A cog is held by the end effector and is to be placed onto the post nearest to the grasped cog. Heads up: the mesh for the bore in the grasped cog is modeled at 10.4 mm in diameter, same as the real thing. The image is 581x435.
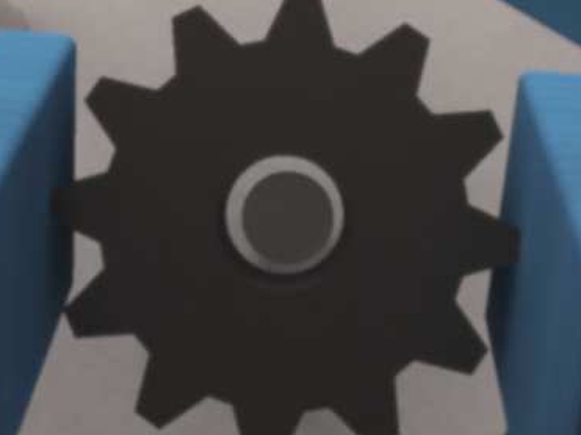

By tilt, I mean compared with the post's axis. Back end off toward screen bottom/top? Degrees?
Toward screen bottom, 3°
